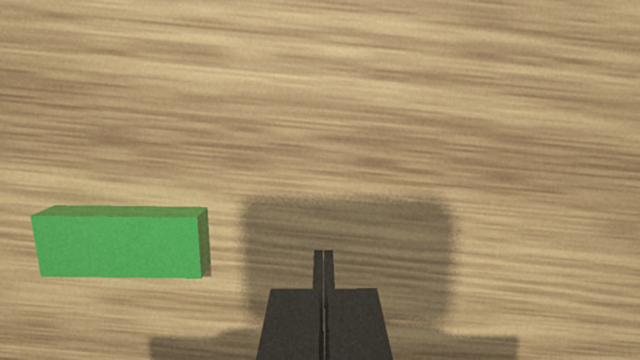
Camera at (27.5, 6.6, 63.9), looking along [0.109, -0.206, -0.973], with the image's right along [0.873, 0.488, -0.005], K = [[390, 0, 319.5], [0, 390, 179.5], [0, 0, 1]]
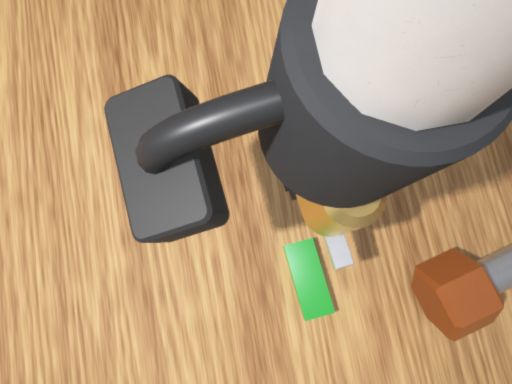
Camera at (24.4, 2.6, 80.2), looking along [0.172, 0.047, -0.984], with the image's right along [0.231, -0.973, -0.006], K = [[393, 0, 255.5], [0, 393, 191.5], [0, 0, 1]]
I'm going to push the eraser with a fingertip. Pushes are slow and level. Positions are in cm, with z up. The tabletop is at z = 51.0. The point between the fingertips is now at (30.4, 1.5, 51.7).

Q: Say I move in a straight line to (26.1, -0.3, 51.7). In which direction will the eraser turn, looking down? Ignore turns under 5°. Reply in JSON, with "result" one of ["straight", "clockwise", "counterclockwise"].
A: {"result": "straight"}

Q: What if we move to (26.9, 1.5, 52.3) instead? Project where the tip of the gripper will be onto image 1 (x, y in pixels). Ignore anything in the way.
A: (225, 222)

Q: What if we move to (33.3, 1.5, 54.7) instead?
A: (413, 359)
